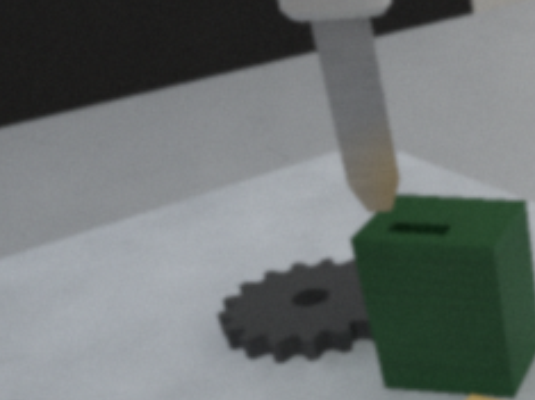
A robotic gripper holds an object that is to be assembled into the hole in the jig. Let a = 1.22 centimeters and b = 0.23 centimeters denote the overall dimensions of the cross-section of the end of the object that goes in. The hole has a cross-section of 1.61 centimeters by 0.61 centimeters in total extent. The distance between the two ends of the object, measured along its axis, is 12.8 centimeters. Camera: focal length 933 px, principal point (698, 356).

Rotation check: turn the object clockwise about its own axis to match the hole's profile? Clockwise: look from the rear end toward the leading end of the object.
Yes
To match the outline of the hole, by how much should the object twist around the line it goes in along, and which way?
Clockwise, 24.0°.
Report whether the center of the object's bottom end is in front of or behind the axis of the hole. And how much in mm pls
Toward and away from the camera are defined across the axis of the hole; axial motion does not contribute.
In front, 12 mm
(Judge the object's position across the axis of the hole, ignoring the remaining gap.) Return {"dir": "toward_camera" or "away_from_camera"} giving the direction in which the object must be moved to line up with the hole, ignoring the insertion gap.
{"dir": "away_from_camera"}
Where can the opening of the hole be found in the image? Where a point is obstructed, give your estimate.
(419, 227)
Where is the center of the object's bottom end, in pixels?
(380, 210)
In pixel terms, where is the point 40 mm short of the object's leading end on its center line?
(345, 46)
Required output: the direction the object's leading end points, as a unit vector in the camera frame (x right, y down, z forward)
[0.00, 0.84, 0.55]
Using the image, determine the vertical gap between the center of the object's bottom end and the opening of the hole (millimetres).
11 mm
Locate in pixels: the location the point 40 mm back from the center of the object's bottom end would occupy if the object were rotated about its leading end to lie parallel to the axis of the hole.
(345, 46)
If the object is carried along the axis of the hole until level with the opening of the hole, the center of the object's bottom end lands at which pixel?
(388, 251)
